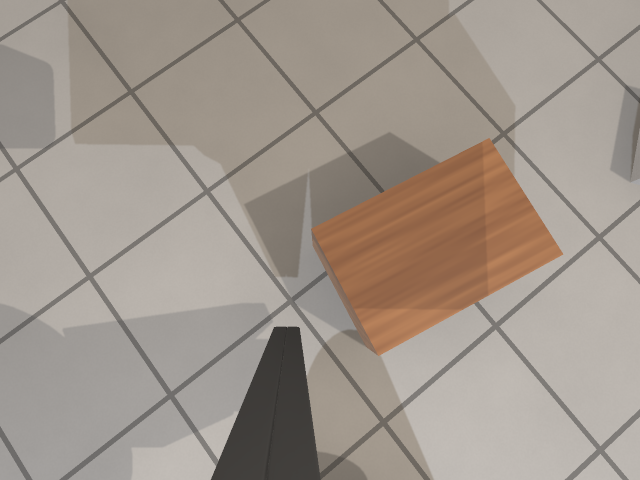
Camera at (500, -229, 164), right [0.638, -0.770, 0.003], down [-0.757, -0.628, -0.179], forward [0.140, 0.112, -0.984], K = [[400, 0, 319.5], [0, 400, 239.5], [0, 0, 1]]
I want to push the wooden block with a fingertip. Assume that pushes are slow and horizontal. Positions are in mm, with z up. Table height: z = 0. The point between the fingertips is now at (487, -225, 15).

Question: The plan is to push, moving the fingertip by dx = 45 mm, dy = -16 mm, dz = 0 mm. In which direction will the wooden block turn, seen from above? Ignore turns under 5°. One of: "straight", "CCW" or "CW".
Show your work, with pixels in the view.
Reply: The push goes from (287, 332) to (397, 265).
In the view, it goes mostly right.
The center of mass is at (423, 249).
The push's line passes through the center of mass.
Pushing right, through the center of mass, slides it with almost no turn.
Answer: straight
